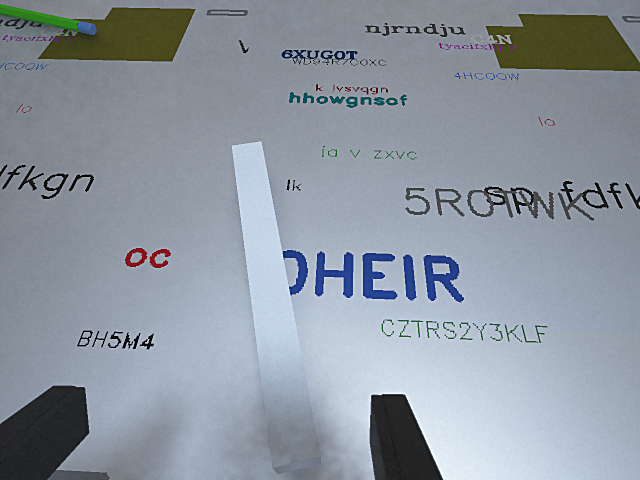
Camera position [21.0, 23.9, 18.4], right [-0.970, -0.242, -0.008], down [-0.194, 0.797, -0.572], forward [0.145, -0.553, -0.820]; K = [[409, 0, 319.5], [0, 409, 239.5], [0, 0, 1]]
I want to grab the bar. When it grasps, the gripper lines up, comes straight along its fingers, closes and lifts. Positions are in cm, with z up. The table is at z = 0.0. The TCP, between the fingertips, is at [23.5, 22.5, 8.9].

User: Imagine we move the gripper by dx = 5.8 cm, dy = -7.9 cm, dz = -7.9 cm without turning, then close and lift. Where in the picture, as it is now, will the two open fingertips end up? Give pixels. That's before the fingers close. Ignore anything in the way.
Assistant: [147, 256] and [269, 259]

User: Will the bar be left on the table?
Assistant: Yes

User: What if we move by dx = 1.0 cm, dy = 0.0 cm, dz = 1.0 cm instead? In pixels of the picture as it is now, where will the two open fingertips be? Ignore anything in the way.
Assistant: [20, 385] and [323, 393]

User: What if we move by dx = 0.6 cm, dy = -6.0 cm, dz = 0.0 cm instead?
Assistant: [181, 202] and [385, 205]

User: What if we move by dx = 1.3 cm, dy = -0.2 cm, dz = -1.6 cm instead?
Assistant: [75, 403] and [314, 410]

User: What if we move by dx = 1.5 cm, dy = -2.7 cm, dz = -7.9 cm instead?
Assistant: [182, 377] and [329, 381]

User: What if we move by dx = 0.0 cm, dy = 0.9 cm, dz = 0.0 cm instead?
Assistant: [65, 452] and [362, 461]

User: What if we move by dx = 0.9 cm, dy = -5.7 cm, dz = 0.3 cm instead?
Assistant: [163, 200] and [374, 203]
